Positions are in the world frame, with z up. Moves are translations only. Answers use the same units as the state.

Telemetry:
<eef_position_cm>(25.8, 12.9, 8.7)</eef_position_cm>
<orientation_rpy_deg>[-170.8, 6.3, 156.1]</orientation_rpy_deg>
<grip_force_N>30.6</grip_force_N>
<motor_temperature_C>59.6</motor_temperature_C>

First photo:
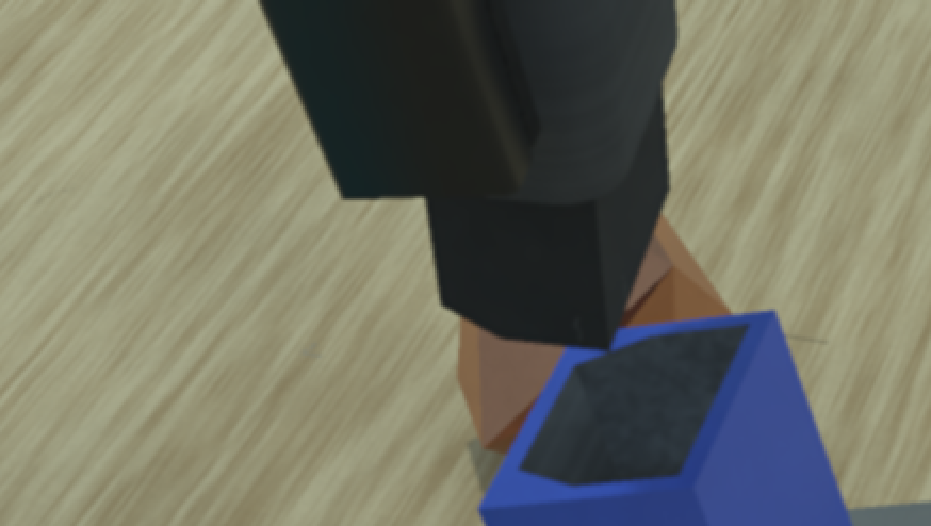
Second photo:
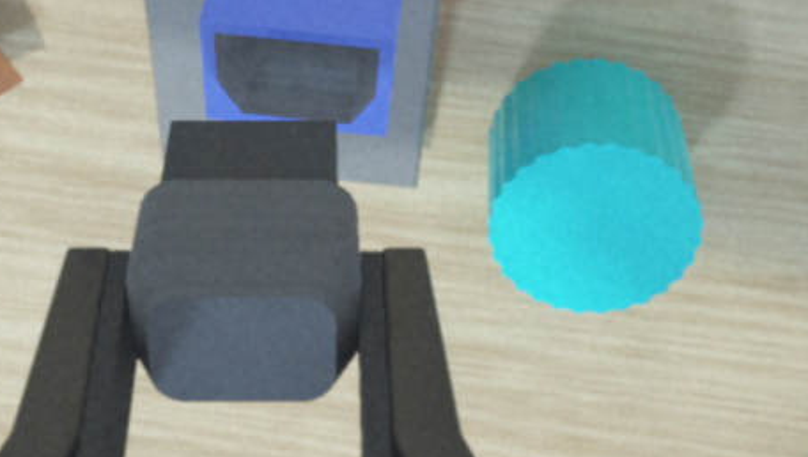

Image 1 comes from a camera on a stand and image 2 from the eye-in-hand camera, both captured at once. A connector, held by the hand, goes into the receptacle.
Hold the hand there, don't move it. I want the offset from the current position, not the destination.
(0.0, 0.0, 0.0)
